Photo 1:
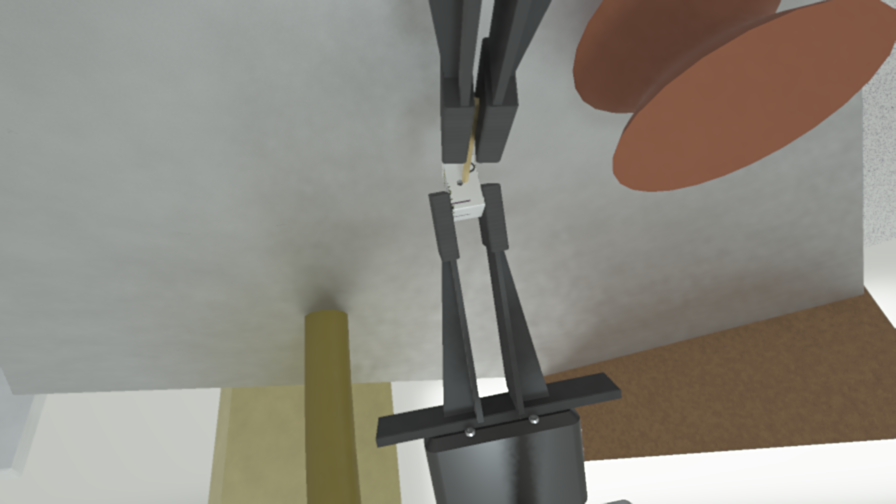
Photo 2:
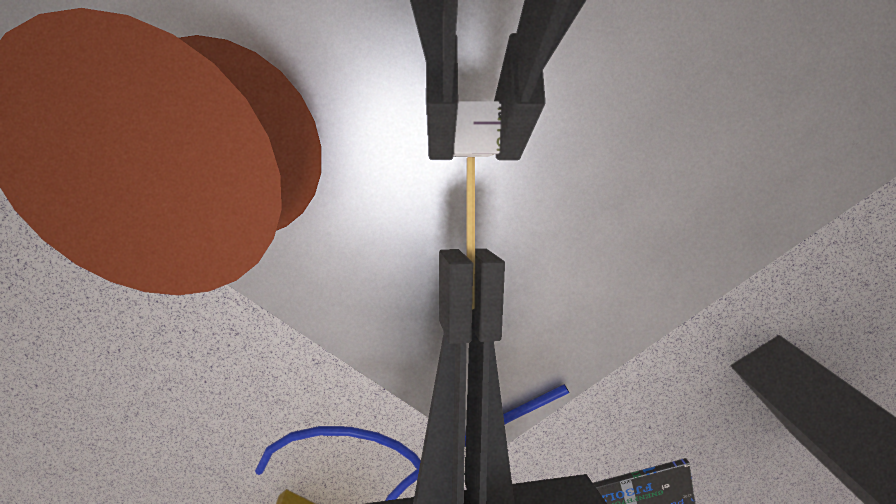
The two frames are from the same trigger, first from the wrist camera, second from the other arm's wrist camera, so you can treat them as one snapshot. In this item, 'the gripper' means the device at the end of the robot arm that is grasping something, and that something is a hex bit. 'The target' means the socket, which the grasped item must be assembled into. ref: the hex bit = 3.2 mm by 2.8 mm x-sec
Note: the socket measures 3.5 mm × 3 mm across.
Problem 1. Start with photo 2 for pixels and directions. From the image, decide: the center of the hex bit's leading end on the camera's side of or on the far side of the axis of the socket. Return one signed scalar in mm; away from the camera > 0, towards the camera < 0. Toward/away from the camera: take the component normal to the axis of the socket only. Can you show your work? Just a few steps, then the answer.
Photo 2: tip at (470, 157), socket at (477, 155)
Photo 1: tip at (464, 180), socket at (460, 182)
Let g be the gap along the axis, d the offset away from photo 2's camera, and s the offset to the right in photo 2
s ≈ -2.4 mm
In photo 2 it looks 0.7 mm out along the axis: 1.0 g + 0.05 d = 0.7
In photo 1 it looks 1.3 mm out along the axis: 0.42 g + 0.83 d - 0.36 s = 1.3
Solving: g = 0.7 mm, d = 0.2 mm
Answer: 0.2
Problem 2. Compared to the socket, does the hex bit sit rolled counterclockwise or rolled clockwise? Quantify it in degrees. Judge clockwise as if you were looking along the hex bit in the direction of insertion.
Hard to tell from this view: somewhere between 33° clockwise and 3° counterclockwise. I'd look again from closer, or from another side.
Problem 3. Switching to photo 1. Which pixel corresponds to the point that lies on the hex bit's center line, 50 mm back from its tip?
(473, 116)
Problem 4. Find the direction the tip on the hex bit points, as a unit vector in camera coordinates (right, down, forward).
[0.02, 0.22, 0.97]
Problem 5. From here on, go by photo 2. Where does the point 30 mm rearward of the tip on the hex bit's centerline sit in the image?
(470, 238)
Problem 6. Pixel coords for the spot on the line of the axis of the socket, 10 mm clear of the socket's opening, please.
(476, 183)
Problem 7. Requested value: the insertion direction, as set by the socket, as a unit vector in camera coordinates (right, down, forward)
[0.00, -0.98, -0.21]
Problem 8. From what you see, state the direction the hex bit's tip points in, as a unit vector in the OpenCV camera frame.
[-0.02, -0.98, -0.19]
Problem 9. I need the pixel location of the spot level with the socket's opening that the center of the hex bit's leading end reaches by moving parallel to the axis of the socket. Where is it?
(470, 155)
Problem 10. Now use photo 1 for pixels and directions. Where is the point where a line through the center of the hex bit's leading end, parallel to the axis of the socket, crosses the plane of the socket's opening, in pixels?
(464, 180)
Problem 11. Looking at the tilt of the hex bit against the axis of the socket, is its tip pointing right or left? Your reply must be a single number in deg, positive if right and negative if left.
1
